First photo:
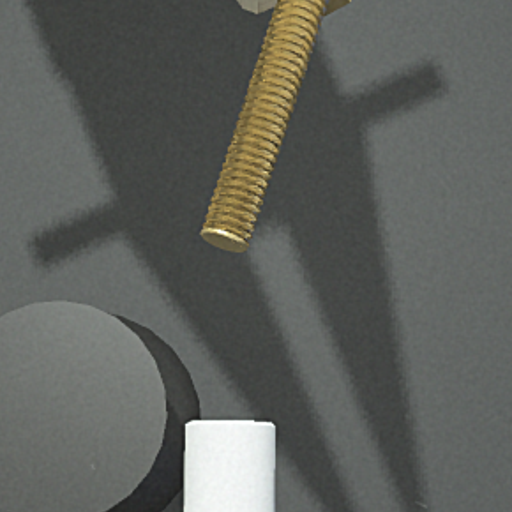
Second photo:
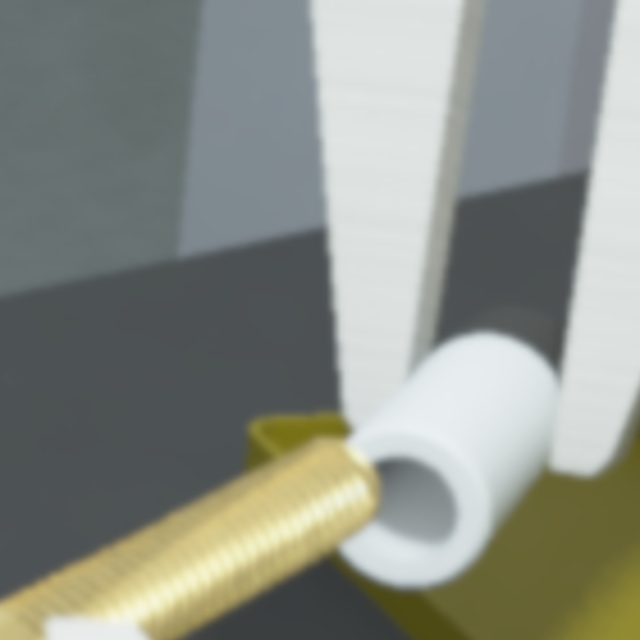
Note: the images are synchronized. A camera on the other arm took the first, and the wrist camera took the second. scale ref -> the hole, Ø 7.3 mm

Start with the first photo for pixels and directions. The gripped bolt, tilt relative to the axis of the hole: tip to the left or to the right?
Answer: left

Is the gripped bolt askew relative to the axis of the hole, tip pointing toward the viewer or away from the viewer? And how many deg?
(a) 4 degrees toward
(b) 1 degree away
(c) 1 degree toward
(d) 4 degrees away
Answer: a

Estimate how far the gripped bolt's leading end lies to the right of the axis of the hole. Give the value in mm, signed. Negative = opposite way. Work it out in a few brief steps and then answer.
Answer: Tip at (223, 242), hole at (230, 423)
Gap along the axis ≈ 20.5 mm
Pushed straight in, it lands at (220, 419)
Its miss has a component of 9.7 px to the left
Scale that way ≈ 8.35 px/mm
Offset = 9.7 / 8.35 = 1.2 mm
Final answer: -1.2

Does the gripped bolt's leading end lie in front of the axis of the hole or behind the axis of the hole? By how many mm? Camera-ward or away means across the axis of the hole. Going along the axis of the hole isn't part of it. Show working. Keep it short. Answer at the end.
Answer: The first photo: tip at (223, 242), hole at (230, 423)
The second photo: tip at (339, 486), hole at (403, 508)
Let g be the gap along the axis, d the offset away from the first photo's camera, and s the offset to the right in the first photo
s ≈ -1.2 mm
In the first photo it looks 20.9 mm out along the axis: 1.0 g - 0.05 d = 20.9
In the second photo it looks 1.4 mm out along the axis: 0.4 g + 0.76 d + 0.51 s = 1.4
Solving: g = 20.5 mm, d = -8.1 mm
Final answer: 8.1 mm in front
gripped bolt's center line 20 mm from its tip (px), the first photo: (275, 83)
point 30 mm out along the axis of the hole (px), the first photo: (234, 180)
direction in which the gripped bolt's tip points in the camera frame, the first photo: [-0.31, 0.95, -0.07]
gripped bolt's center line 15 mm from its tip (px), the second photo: (183, 571)
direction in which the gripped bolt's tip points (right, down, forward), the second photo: [0.67, -0.26, 0.70]
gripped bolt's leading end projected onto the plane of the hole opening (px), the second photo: (429, 391)
